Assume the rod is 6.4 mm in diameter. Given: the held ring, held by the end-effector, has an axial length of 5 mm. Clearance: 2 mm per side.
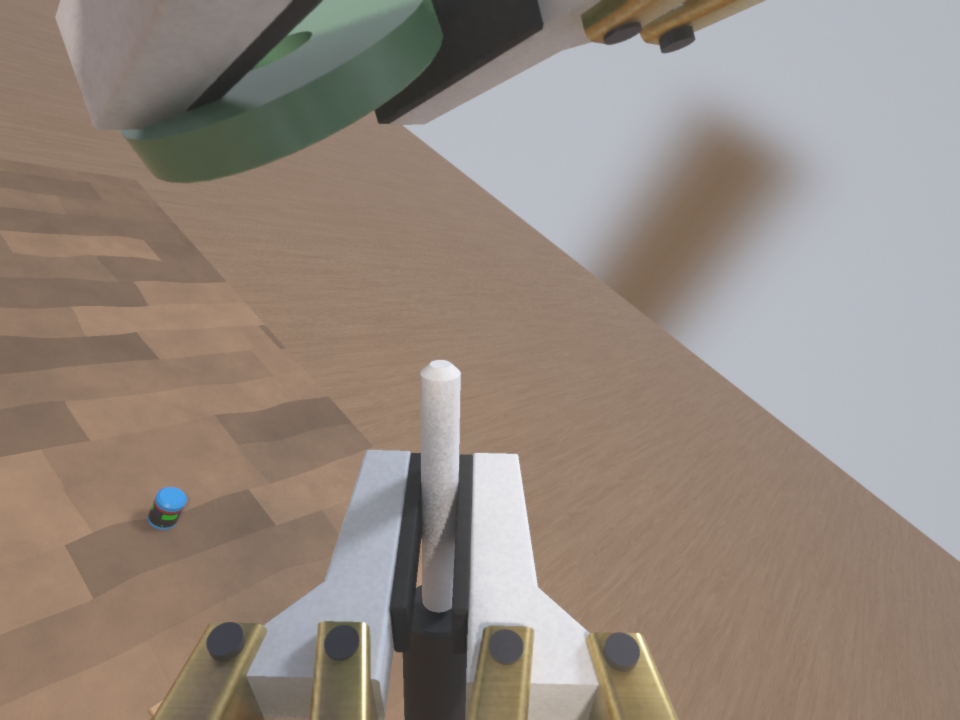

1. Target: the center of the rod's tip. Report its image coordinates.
(440,364)

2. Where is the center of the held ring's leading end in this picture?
(295,94)

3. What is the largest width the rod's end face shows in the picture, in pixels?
21

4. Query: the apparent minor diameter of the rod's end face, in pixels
8

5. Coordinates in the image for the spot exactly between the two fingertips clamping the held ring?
(281,80)

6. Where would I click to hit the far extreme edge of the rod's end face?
(439,359)

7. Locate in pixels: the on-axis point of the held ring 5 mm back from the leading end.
(274,55)

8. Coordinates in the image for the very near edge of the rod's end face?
(441,368)

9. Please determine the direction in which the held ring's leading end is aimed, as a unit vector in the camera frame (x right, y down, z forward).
[0.32, 0.68, 0.66]

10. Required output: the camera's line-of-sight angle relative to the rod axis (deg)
67

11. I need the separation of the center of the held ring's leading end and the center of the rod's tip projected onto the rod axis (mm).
38.9

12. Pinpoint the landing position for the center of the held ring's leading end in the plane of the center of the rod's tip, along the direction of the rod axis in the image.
(317,375)

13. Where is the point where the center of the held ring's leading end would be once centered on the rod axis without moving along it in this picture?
(441,99)

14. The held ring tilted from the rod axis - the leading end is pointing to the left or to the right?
right

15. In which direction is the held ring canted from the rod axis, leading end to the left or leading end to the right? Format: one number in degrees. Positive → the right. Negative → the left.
+23

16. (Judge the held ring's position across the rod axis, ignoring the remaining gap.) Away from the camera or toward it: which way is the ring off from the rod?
toward

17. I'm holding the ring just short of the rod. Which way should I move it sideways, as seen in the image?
Right.

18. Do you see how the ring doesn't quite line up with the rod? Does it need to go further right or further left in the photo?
It needs to go further right.

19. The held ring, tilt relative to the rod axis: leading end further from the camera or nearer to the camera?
further

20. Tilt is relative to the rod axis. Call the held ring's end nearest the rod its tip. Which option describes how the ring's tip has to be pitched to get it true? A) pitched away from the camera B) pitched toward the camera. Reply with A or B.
B
